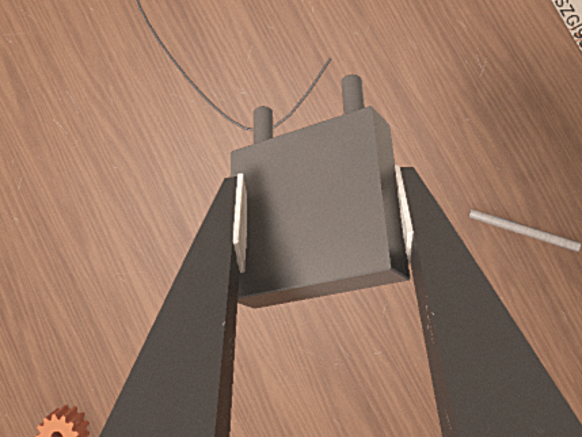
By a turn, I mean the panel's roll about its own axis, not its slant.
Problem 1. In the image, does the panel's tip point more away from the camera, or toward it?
Away
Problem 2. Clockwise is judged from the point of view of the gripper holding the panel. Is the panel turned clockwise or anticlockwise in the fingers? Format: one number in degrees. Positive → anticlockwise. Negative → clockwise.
28
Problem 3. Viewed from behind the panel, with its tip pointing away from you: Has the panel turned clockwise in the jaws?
No
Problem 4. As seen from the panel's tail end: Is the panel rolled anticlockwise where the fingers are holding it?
Yes
